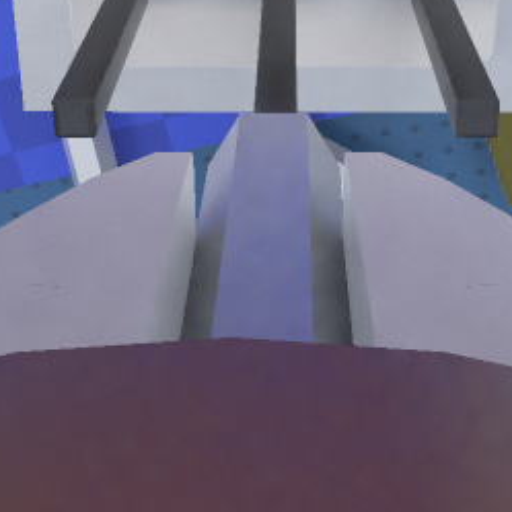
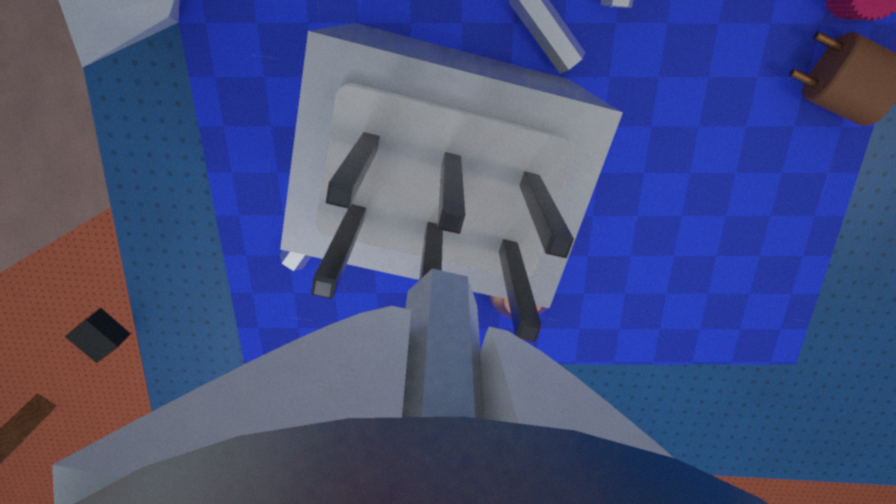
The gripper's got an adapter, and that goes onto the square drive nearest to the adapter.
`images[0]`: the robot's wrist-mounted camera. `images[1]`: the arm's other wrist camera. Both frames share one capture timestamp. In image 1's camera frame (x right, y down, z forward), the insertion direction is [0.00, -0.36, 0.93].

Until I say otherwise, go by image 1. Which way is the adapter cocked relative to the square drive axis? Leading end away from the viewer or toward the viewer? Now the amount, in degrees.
Away, 2.3 degrees

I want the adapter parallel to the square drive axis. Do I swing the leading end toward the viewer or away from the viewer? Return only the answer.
Toward
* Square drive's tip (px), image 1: x=275, y=121
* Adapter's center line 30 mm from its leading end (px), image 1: x=267, y=310
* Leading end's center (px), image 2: x=442, y=297
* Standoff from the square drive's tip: 2.70 cm
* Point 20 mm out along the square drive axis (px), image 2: x=451, y=254
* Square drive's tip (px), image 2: x=451, y=222
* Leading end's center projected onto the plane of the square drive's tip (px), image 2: x=443, y=248
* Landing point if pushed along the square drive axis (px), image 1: x=276, y=74
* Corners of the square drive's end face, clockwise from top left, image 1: x=257, y=105, x=293, y=105, x=293, y=137, x=258, y=137
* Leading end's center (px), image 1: x=274, y=164
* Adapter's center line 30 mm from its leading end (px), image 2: x=439, y=389

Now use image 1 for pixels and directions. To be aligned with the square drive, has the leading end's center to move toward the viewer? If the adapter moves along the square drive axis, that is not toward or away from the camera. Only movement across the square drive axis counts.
No

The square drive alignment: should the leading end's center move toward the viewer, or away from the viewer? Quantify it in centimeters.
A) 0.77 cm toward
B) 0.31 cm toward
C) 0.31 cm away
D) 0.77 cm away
D

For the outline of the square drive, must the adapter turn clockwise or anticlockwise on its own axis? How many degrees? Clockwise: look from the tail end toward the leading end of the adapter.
0.0 degrees
